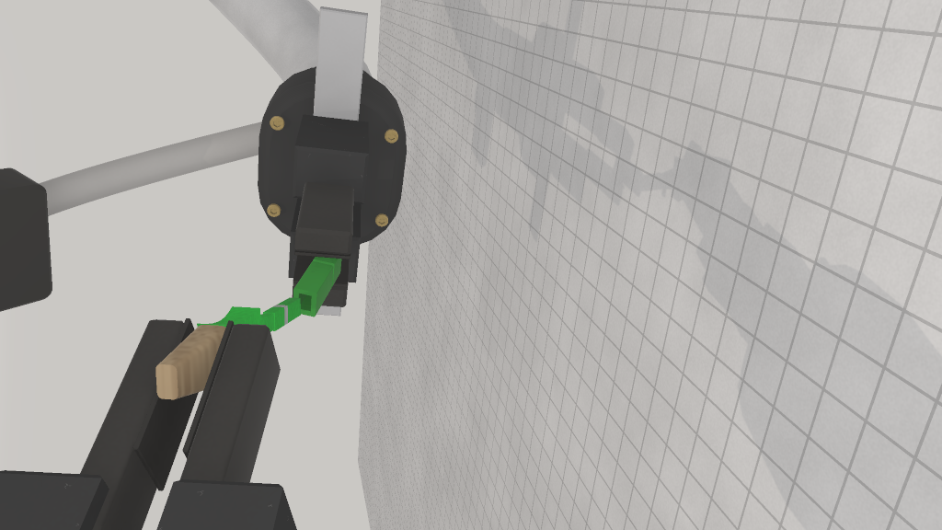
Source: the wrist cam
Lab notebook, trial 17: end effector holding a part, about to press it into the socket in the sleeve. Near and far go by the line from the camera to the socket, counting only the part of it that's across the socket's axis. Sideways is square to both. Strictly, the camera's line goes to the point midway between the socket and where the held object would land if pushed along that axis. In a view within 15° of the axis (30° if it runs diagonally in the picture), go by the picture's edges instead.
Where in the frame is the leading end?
(295, 306)
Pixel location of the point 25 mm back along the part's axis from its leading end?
(253, 331)
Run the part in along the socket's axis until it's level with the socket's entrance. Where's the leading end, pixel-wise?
(298, 301)
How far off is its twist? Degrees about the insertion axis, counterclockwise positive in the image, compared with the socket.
+11
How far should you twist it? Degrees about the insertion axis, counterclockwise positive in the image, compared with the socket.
-11
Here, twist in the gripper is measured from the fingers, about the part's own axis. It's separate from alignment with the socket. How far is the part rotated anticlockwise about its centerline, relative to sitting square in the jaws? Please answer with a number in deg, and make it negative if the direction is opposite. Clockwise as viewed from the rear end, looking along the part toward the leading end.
2
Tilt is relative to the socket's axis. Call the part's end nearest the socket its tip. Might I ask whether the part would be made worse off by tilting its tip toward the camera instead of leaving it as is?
No
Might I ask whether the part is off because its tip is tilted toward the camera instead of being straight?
No
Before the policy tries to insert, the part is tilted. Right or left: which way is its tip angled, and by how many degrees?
Right, 11 degrees
